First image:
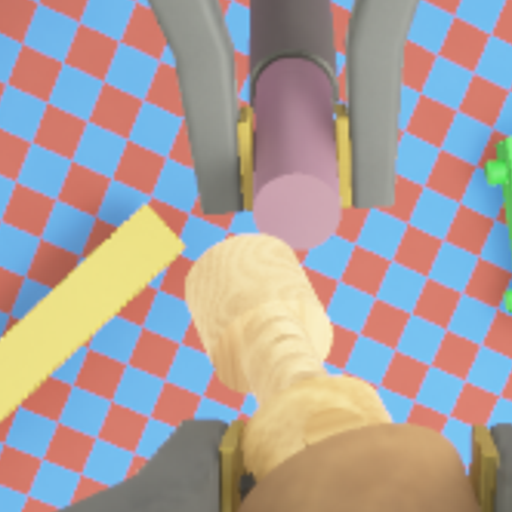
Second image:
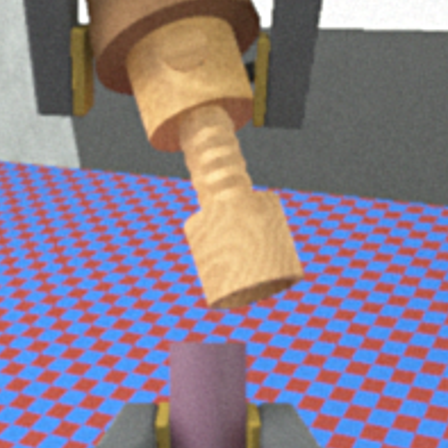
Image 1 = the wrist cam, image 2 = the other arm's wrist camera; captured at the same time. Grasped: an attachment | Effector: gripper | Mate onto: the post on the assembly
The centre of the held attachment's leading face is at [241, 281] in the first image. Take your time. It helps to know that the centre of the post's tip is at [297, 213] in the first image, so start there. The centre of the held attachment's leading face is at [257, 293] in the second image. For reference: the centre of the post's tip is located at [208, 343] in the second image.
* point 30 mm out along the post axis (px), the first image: [300, 327]
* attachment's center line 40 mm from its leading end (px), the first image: [326, 462]
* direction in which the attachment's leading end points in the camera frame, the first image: [-0.35, -0.73, 0.59]
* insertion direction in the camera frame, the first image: [-0.05, -0.71, 0.70]
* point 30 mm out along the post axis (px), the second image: [208, 175]
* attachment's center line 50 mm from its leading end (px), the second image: [177, 45]
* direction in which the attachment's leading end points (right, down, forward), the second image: [0.30, 0.95, -0.05]
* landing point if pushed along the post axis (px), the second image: [256, 344]
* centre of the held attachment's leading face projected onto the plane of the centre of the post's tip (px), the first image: [242, 247]
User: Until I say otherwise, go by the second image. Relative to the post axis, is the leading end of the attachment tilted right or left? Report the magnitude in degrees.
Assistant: right, 18°
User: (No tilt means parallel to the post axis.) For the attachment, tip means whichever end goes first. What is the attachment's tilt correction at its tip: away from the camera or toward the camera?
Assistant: The tip needs 6° away from the camera.
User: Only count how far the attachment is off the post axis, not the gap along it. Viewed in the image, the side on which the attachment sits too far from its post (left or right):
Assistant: Right
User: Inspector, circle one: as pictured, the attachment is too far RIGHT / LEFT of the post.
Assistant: Right
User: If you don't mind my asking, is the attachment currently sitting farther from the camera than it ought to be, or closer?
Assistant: farther
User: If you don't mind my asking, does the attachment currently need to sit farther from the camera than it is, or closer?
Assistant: closer
